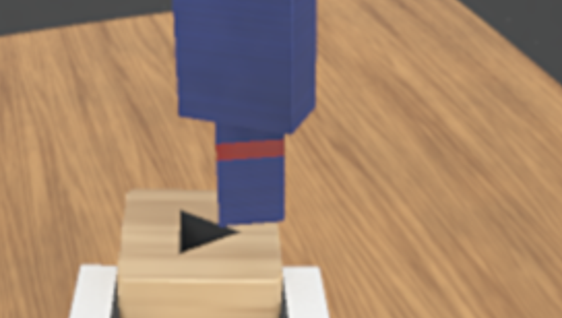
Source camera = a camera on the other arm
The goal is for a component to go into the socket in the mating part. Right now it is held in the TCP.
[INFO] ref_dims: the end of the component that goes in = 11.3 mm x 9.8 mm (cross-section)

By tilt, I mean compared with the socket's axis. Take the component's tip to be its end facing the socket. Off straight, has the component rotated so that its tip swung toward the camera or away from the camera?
Toward the camera

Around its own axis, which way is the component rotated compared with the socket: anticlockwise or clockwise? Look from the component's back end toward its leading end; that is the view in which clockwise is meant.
clockwise

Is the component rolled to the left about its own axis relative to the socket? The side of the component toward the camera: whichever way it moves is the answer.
yes

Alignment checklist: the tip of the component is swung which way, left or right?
right

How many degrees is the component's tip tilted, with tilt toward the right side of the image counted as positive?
3°

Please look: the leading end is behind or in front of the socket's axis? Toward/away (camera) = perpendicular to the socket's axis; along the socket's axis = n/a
in front

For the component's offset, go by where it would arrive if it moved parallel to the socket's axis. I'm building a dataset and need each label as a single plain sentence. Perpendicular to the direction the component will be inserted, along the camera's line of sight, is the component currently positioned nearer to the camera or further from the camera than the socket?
It is positioned nearer to the camera.

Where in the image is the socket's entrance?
(200, 231)

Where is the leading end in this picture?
(249, 215)

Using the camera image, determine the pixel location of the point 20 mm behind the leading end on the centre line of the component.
(247, 108)

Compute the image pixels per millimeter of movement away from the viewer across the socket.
3.5

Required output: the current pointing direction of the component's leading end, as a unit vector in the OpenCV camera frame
[0.02, 0.86, 0.51]

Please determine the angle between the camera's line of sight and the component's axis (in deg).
59 deg

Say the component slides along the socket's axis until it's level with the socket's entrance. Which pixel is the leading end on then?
(247, 246)

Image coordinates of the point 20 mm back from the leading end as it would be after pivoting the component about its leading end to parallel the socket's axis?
(254, 115)
